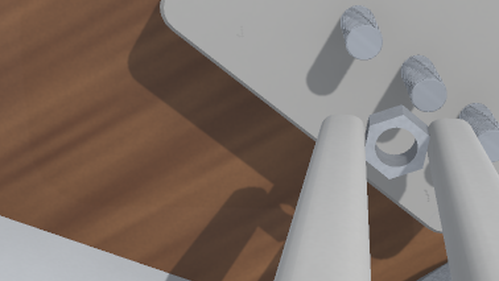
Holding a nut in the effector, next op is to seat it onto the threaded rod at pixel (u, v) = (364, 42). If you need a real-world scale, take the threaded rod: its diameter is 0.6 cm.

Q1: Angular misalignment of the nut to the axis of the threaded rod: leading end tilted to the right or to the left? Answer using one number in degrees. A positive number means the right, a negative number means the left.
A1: +4

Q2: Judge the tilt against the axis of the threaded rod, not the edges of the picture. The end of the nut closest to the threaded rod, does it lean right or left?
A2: It leans right.

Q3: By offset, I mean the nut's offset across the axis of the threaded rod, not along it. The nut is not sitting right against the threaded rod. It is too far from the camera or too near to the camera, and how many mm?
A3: Too far from the camera, by 16.2 mm.

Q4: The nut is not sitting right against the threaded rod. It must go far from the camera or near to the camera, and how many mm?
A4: Near to the camera, by 16.2 mm.

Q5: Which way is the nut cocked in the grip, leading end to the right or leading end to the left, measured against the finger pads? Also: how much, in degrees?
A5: 0°

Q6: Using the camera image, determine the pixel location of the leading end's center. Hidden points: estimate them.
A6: (394, 135)

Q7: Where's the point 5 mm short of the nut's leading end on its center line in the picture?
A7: (396, 147)

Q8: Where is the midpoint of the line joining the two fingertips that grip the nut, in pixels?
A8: (395, 136)

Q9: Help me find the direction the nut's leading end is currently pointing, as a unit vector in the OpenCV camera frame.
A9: [0.04, -0.34, 0.94]

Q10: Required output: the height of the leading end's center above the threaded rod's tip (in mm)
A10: 0.5 mm

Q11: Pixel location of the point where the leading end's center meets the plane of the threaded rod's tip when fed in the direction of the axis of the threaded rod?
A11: (394, 134)

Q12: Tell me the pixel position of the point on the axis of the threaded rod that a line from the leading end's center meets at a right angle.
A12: (364, 43)
